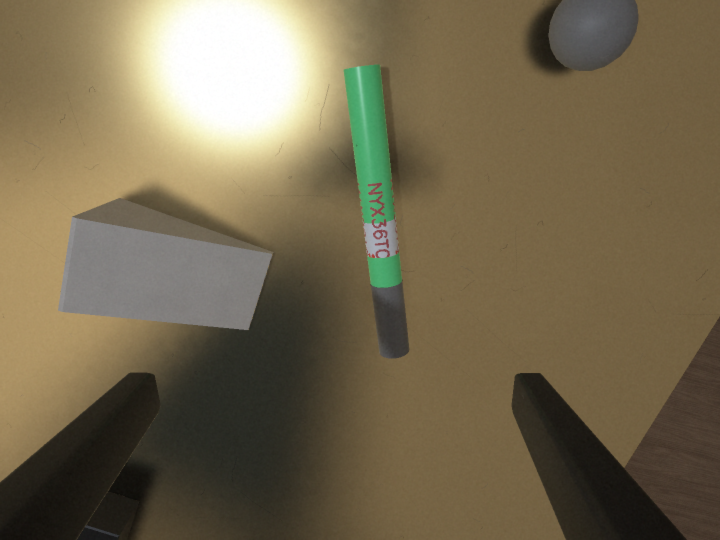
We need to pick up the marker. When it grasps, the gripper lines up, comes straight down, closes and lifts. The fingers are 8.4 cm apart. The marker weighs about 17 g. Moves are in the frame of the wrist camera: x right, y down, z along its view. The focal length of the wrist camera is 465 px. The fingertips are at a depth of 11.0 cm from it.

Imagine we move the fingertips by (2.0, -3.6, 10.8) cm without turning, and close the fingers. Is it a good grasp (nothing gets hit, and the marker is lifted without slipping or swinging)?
No.

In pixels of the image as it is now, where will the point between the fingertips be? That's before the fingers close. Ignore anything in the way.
(390, 253)

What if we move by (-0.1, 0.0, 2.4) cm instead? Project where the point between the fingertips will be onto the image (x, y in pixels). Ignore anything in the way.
(334, 369)

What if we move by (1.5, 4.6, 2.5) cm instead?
(390, 526)
